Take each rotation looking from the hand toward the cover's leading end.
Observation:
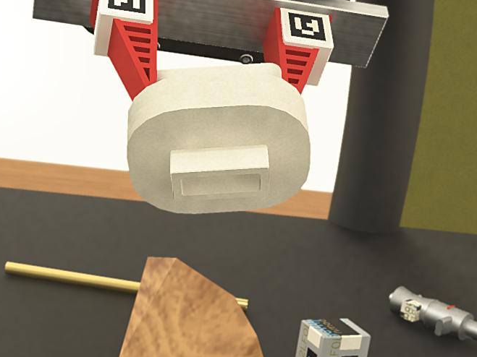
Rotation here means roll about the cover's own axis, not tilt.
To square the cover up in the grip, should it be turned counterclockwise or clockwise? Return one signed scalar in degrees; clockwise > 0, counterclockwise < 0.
-15
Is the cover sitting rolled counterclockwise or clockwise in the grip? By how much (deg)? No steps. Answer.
15° clockwise
